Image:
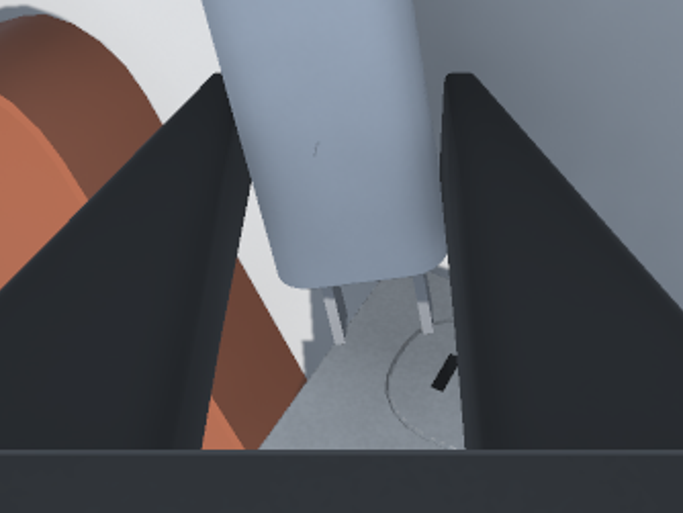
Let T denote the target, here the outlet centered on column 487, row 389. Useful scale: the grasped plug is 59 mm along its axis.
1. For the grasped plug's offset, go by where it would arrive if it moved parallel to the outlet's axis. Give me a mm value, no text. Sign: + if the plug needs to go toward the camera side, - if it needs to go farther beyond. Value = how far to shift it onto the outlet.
7
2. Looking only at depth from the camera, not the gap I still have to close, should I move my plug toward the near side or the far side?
Toward the near side.
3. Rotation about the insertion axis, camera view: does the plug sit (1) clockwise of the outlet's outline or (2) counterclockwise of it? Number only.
2
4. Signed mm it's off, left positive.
15 mm
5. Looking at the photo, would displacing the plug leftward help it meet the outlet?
No
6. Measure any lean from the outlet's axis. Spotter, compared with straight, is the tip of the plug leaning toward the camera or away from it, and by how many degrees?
Toward the camera, 7°
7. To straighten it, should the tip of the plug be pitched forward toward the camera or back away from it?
The tip should be pitched back away from the camera.
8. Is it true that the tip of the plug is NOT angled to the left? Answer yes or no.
yes
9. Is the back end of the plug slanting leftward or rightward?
It slants leftward.
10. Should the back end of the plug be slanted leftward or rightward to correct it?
It should be slanted rightward.
